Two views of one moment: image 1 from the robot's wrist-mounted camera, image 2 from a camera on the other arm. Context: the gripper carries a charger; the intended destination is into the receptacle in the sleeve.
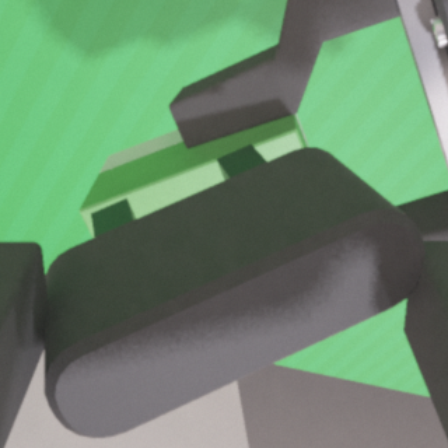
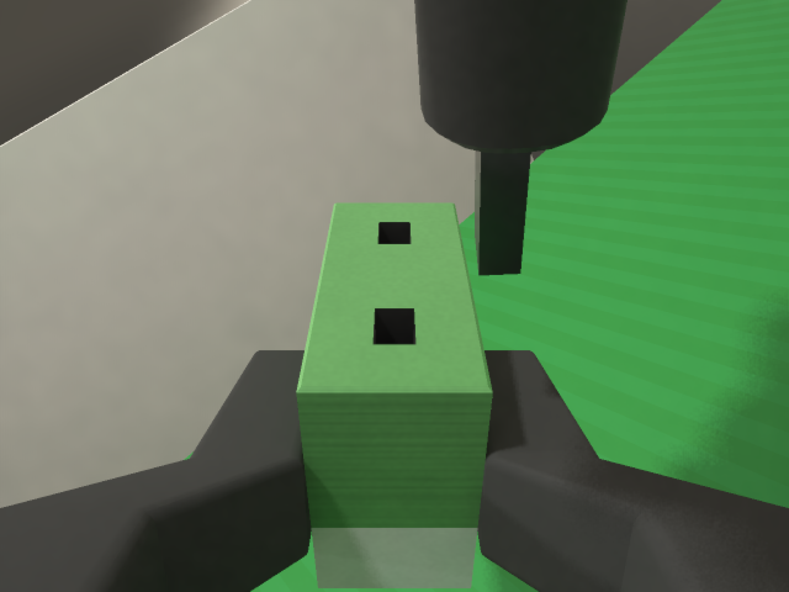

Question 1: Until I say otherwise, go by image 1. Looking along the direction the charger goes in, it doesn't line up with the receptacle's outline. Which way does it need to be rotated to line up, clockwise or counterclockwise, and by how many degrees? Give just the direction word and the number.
counterclockwise 2

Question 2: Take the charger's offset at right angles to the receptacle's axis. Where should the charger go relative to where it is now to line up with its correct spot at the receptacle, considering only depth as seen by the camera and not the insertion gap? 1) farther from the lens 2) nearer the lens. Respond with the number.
1

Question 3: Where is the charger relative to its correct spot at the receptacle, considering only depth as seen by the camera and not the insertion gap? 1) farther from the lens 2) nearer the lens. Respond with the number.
2

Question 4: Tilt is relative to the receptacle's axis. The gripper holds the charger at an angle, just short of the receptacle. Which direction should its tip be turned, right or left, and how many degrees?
Right, 15 degrees

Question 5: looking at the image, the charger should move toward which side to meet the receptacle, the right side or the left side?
the right side

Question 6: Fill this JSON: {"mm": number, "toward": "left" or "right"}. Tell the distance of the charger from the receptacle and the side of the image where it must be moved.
{"mm": 5.7, "toward": "right"}

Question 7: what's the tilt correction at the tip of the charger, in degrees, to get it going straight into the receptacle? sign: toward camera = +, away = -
+4°

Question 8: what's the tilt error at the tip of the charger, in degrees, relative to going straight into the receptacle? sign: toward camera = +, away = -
-4°

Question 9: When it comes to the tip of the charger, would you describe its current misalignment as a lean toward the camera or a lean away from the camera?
Away

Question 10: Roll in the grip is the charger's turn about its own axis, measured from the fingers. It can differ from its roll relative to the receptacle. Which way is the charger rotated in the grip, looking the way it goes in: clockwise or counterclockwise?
counterclockwise

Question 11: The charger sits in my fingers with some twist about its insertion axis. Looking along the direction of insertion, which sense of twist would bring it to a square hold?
Clockwise
